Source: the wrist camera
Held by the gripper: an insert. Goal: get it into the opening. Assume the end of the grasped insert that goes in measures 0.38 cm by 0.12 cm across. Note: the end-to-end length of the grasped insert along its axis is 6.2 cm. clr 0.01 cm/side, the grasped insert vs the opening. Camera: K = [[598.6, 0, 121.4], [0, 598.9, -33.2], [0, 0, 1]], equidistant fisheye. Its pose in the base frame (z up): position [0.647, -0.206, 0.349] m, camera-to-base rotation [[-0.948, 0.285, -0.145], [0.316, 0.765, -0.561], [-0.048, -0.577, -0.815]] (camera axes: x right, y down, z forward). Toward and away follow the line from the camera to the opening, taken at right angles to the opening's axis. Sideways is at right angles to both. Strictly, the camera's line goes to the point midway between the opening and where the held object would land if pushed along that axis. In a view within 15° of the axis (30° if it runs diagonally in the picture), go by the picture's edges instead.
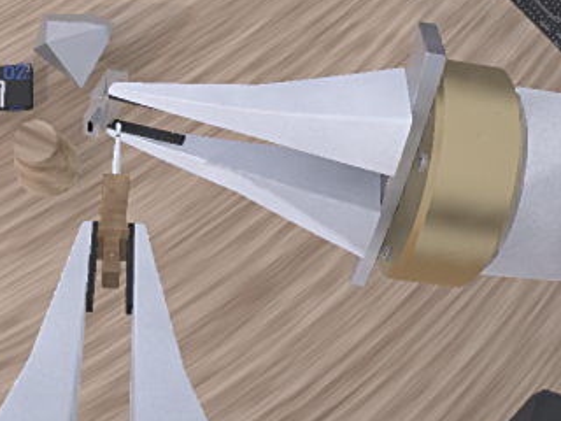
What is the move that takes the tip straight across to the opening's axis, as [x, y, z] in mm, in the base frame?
[8.3, -4.0, -2.5]

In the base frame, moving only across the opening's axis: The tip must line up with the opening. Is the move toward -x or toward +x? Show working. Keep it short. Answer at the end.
Move to the right ≈ -7.8 mm, along [-0.67, 0.71, -0.24]
Move away from the viewer ≈ 5.5 mm, along [0.56, 0.27, -0.78]
x: -7.8 × -0.67 + 5.5 × 0.56 = 8.3 mm
Final answer: +x

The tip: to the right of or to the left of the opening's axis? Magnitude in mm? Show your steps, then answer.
Tip at (118, 128), opening at (90, 126)
Gap along the axis ≈ 0.4 mm
Pushed straight in, it lands at (118, 127)
Its miss has a component of 25.2 px to the right
Scale that way ≈ 3.22 px/mm
Offset = 25.2 / 3.22 = 7.8 mm
Final answer: right, 7.8 mm

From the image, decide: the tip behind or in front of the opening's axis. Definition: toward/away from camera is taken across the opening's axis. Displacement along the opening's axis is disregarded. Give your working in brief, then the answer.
Tip at (118, 128), opening at (90, 126)
Gap along the axis ≈ 0.4 mm
Pushed straight in, it lands at (118, 127)
Its miss has a component of 14.0 px toward the viewer
Scale that way ≈ 2.52 px/mm
Offset = 14.0 / 2.52 = 5.6 mm
Final answer: in front

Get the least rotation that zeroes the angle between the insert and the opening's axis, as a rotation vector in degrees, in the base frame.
[4, 8, -12]

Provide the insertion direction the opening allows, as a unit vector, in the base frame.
[-0.49, -0.65, -0.58]

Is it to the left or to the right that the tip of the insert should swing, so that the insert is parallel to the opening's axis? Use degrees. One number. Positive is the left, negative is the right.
-14

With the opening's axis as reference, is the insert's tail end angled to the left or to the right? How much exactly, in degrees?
right, 14°

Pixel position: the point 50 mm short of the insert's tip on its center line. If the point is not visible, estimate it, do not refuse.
(112, 243)

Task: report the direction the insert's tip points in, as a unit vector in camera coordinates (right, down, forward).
[0.02, -0.33, 0.95]

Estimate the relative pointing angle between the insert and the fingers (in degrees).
0°

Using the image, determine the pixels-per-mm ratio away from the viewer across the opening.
2.5

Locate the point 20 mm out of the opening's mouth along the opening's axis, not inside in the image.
(67, 163)

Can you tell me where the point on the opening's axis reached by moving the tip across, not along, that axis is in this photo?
(89, 127)

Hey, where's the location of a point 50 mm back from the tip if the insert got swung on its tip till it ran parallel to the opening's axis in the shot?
(58, 235)

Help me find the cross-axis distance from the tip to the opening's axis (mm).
9.6 mm

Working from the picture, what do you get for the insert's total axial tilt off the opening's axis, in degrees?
15°
